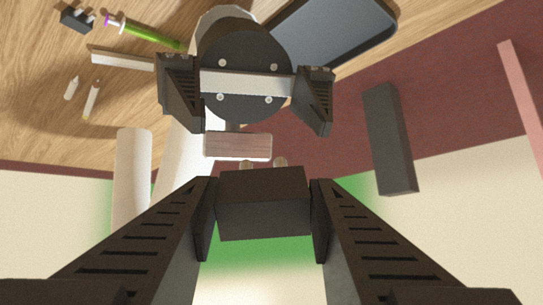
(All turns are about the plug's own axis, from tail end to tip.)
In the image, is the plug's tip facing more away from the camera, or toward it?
away
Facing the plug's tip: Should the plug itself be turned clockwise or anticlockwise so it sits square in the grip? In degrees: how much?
anticlockwise, 5°
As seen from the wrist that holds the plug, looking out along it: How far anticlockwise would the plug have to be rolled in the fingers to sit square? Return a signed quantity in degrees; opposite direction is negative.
-5
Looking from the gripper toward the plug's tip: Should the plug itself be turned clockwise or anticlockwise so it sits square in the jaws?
clockwise
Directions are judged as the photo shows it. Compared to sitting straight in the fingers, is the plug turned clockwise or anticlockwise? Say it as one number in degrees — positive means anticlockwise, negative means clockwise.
5
